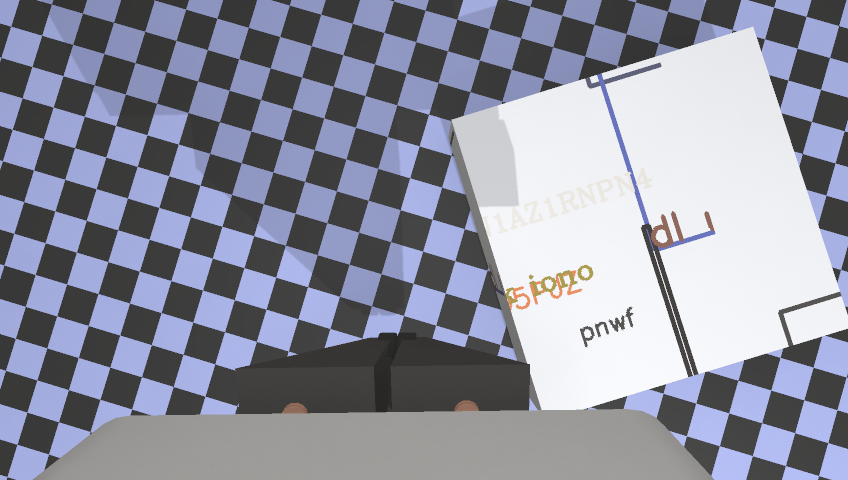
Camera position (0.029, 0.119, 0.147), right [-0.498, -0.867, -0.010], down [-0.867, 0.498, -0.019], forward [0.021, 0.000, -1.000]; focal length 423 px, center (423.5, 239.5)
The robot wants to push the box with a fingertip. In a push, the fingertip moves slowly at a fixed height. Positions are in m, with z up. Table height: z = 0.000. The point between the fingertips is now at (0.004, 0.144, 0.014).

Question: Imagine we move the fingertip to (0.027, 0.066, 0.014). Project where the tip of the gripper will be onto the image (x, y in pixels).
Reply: (574, 170)

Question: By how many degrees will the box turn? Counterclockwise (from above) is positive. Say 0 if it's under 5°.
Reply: -22

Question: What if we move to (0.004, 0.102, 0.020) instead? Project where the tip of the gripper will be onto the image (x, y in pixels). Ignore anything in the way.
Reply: (518, 293)

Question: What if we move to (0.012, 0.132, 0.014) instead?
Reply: (418, 313)

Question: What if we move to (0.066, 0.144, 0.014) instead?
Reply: (300, 186)

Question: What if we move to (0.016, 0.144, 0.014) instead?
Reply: (378, 321)

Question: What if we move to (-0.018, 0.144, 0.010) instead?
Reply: (432, 413)

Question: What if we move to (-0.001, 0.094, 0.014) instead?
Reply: (542, 290)
